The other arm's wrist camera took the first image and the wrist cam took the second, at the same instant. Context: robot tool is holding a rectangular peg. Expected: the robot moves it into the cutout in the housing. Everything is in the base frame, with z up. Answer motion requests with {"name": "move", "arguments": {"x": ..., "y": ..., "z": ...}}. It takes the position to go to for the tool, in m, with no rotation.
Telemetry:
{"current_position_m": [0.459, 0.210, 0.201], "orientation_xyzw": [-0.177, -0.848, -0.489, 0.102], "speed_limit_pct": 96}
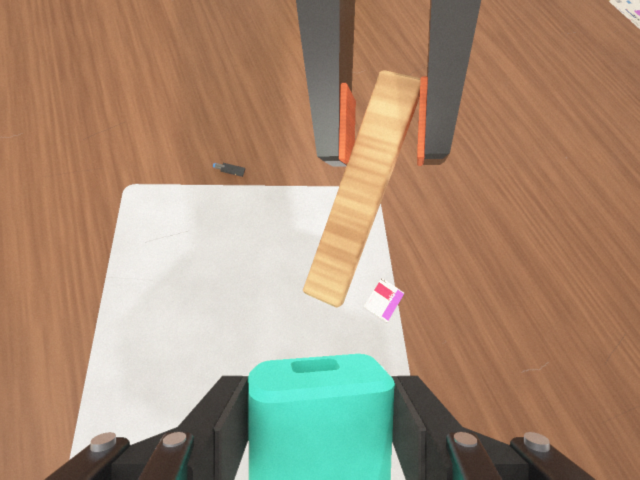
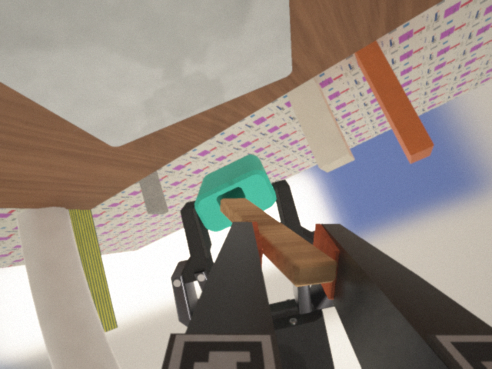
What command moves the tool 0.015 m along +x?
{"name": "move", "arguments": {"x": 0.474, "y": 0.210, "z": 0.201}}
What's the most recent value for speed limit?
96%
